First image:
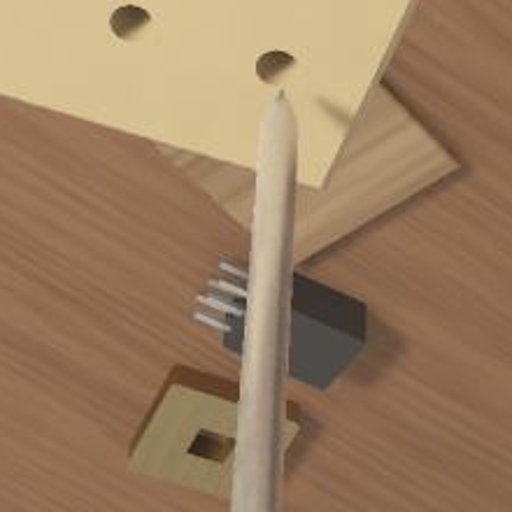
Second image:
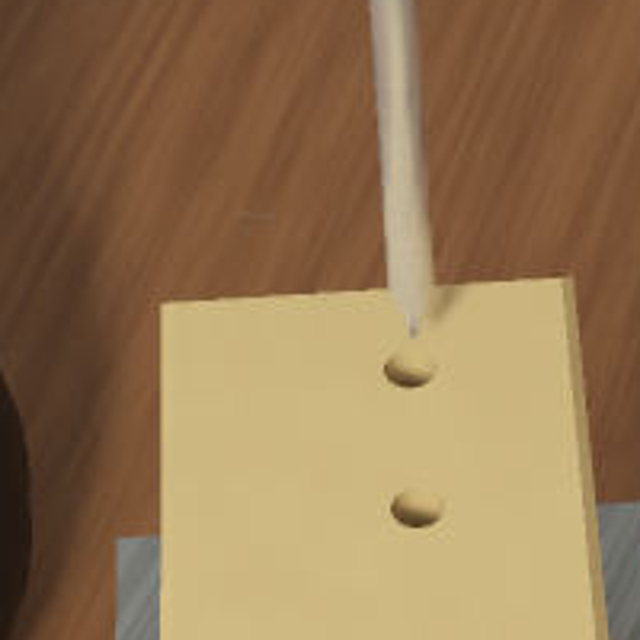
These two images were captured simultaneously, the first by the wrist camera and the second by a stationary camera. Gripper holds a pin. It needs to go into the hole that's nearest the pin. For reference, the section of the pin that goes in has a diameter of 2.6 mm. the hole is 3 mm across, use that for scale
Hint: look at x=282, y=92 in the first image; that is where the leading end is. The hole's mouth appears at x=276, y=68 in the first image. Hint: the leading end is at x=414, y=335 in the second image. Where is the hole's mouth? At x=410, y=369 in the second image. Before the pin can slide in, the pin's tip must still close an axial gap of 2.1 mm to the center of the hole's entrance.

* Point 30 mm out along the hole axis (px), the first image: x=254, y=391
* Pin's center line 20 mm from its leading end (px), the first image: x=269, y=296
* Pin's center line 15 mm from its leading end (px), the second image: x=402, y=139
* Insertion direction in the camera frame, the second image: [-0.03, 0.75, 0.67]
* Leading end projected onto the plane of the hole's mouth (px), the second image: x=415, y=361
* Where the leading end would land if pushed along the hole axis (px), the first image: x=283, y=74

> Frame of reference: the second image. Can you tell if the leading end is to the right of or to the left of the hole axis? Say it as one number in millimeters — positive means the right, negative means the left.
0.3

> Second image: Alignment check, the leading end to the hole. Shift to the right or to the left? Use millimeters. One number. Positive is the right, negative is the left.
-0.3

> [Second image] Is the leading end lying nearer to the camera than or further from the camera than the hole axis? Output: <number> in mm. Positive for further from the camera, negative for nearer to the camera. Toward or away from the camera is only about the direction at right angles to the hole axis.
0.6

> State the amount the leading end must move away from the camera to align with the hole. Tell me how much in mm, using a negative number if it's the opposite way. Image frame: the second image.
-0.6

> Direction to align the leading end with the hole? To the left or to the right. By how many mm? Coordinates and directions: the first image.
0.5 mm left

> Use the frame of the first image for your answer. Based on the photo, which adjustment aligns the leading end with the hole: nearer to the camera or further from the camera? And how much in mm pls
0.5 mm nearer
